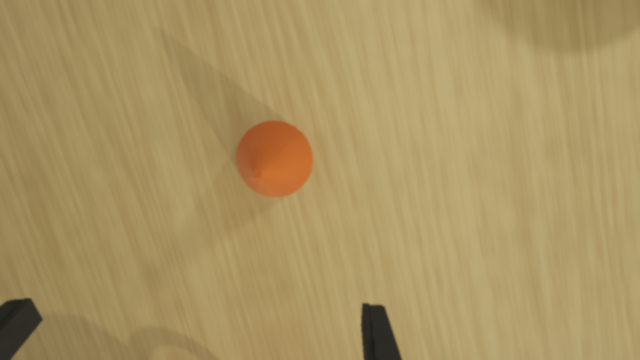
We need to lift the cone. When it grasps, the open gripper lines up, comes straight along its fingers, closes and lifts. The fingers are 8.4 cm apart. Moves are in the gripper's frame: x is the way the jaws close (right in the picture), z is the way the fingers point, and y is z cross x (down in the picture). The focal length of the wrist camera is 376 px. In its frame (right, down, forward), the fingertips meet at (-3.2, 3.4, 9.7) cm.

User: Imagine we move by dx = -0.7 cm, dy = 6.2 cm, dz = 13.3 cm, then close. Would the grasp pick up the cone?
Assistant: No
